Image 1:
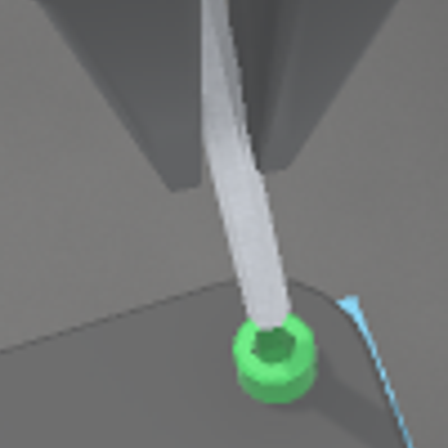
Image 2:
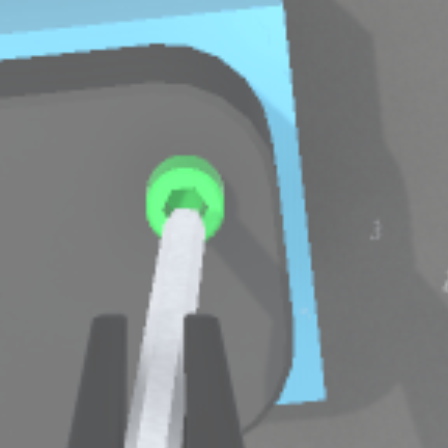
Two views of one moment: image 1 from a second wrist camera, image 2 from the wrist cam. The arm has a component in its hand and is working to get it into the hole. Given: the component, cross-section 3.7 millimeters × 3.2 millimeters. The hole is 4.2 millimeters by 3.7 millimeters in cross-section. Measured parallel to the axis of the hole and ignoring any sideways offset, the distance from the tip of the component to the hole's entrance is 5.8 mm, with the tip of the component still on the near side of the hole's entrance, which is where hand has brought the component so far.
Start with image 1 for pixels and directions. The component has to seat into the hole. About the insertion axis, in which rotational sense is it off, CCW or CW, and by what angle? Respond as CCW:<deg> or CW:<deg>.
CW:12
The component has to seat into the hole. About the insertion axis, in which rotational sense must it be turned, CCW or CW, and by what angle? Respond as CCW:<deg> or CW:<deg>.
CCW:12
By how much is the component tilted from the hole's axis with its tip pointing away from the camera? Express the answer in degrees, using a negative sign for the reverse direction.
+1
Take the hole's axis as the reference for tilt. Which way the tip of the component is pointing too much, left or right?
It points too much to the right.
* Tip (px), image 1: (269, 313)
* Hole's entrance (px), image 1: (273, 345)
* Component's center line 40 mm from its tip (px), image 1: (211, 67)
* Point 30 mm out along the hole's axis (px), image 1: (251, 173)
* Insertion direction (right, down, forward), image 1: [0.03, 0.44, 0.90]
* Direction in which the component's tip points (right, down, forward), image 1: [0.07, 0.42, 0.90]
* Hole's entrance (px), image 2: (185, 208)
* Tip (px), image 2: (184, 226)
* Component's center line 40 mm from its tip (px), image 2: (157, 411)
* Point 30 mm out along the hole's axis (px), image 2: (184, 327)
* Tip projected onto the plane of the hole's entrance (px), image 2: (185, 206)
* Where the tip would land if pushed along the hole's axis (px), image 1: (273, 343)
